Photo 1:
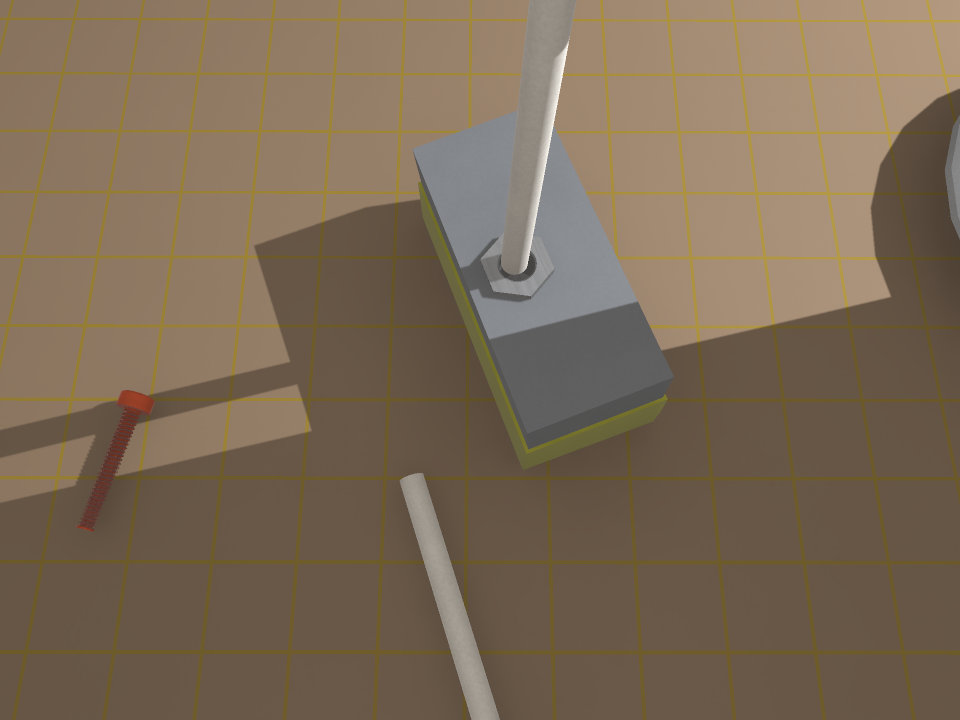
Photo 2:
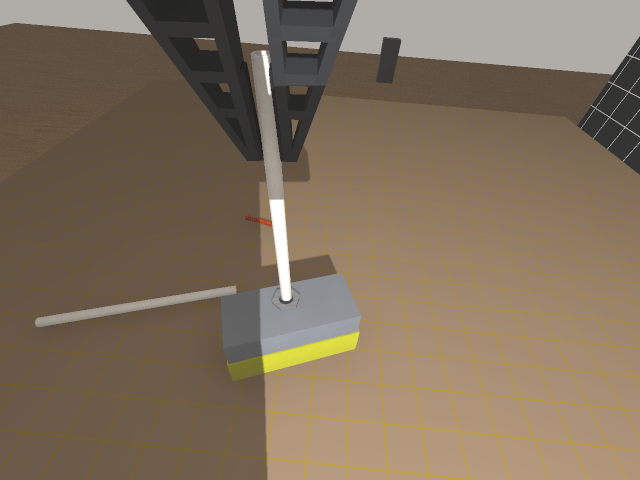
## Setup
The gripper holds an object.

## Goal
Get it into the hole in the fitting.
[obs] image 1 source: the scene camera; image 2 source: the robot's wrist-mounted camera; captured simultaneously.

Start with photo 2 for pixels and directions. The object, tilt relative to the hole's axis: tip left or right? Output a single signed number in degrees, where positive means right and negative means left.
+1
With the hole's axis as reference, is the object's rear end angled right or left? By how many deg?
left, 1 degree
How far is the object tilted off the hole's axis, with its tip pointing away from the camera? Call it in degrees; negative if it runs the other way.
+5
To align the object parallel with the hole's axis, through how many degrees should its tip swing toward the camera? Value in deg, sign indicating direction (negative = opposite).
+5
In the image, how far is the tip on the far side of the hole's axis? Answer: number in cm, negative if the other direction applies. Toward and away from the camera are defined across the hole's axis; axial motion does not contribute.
+0.06
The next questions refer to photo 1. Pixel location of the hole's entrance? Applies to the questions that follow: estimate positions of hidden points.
(517, 263)
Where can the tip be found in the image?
(514, 262)
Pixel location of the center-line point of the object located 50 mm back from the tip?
(530, 153)
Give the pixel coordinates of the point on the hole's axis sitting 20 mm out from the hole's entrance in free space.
(514, 227)
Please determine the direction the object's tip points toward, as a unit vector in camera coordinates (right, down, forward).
[-0.03, 0.31, 0.95]
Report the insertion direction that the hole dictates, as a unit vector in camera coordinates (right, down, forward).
[0.07, 0.31, 0.95]
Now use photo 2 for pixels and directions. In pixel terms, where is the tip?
(286, 296)
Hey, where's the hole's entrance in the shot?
(286, 298)
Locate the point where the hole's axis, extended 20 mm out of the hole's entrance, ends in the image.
(284, 277)
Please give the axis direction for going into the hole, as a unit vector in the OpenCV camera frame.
[-0.04, 0.75, 0.66]
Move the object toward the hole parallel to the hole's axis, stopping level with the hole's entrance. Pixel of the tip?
(286, 297)
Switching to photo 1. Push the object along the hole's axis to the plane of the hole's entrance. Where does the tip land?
(514, 263)
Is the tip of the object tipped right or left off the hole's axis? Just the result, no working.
left
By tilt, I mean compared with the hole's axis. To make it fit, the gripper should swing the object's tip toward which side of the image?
Right
